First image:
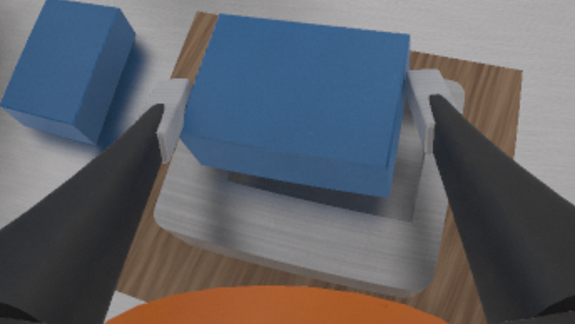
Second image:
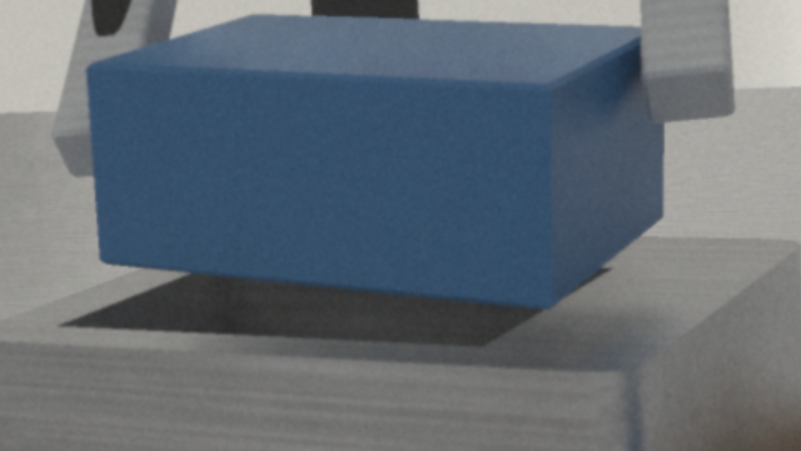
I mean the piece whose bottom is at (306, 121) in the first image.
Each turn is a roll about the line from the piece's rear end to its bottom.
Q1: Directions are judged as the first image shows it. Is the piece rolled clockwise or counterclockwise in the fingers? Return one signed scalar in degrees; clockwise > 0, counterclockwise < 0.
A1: +14
